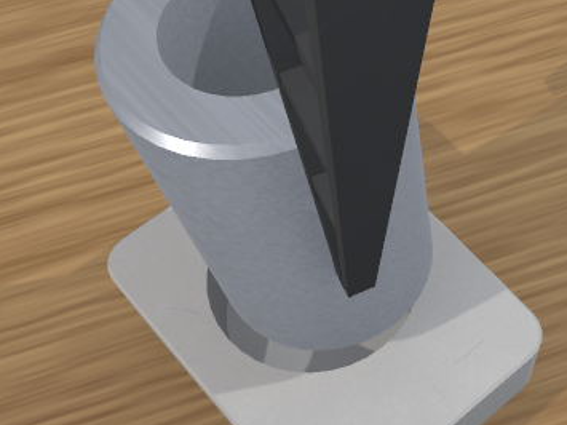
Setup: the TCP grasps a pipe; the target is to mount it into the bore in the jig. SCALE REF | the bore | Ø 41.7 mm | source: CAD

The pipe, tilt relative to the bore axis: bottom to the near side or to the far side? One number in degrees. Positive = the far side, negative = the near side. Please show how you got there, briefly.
If it were straight, the pipe would be seen about 29° from end-on
It's seen about 32° from end-on
Its top leans 32 - 29 = 3° to the far side, so its bottom points to the near side
Answer: -3
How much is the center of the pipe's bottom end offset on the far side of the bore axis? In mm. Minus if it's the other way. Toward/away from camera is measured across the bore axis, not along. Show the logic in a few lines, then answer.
Bottom at (326, 253), bore at (313, 272)
Gap along the axis ≈ 8.2 mm
Pushed straight in, it lands at (331, 273)
Its miss has a component of 4.9 px to the near side
Scale that way ≈ 4.55 px/mm
Offset = 4.9 / 4.55 = 1.1 mm
Answer: -1.1
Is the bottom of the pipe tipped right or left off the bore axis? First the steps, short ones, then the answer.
Bottom at (326, 253)
50 mm back along its center line: (260, 60)
If it were straight, that would be at (282, 72)
The difference has a component of 19.0 px left
At about 7.63 px/mm, that's 19.0 / 7.63 = 2.5 mm
Its top leans asin(2.5 / 50) = 3° that way, so its bottom points right
Answer: right
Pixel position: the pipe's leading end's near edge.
(351, 345)
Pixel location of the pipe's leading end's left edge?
(223, 282)
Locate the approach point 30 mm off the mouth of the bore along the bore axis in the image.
(289, 188)
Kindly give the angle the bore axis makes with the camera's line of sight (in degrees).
28°
